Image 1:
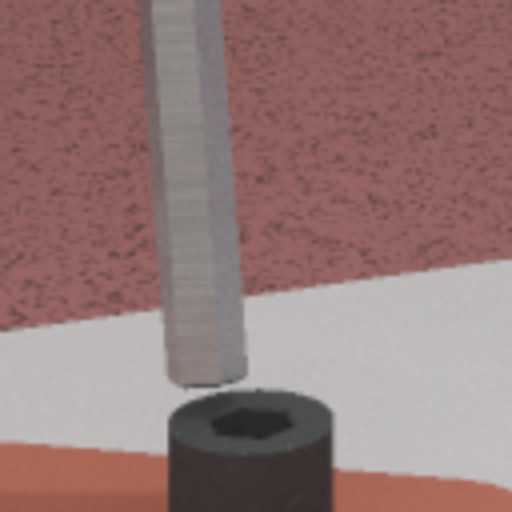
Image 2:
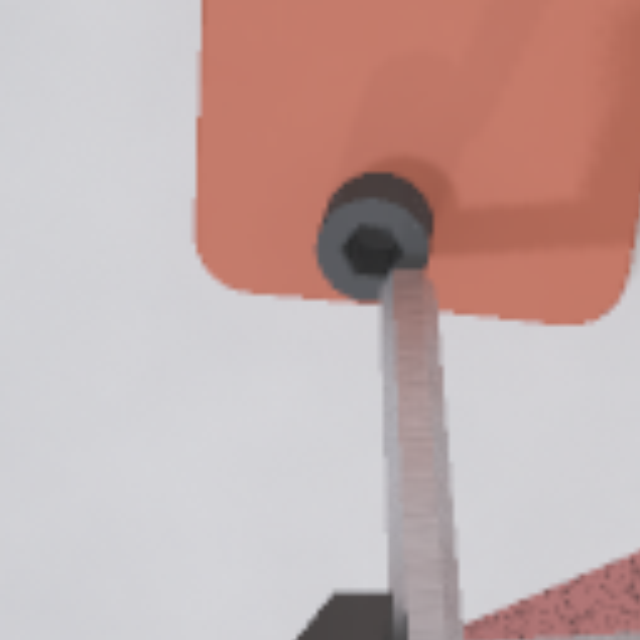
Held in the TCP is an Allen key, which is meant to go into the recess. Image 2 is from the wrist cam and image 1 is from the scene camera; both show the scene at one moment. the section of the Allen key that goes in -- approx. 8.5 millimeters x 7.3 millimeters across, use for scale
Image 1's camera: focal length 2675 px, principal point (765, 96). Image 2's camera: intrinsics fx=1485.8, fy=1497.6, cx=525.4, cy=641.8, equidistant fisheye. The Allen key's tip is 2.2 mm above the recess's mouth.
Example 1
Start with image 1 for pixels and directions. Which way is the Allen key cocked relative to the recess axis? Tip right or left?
Right

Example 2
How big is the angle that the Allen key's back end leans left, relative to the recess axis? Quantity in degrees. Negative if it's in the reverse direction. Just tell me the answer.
+3

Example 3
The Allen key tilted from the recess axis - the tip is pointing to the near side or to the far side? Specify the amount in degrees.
Near side, 11°

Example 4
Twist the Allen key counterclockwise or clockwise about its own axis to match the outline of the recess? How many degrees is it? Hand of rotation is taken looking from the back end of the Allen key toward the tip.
Clockwise, 7°

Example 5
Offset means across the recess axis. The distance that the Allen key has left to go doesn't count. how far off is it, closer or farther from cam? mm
farther, 6 mm

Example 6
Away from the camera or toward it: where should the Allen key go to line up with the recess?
Toward it
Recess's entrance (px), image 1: (251, 421)
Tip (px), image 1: (208, 381)
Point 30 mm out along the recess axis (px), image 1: (248, 144)
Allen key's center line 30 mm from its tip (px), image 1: (186, 97)
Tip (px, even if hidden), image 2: (407, 287)
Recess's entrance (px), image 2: (372, 252)
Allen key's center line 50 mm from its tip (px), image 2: (420, 523)
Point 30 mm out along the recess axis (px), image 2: (352, 345)
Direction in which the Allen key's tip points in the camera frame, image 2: [-0.09, -0.75, 0.65]
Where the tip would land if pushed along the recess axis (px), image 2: (408, 281)
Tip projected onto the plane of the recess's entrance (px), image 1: (208, 400)

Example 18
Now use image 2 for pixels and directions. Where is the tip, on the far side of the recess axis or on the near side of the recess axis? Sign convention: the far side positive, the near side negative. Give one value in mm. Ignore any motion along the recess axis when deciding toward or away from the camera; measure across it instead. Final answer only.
+4

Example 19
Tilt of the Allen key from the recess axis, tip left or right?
Left

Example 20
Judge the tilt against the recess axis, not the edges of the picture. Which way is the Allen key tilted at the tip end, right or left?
Left
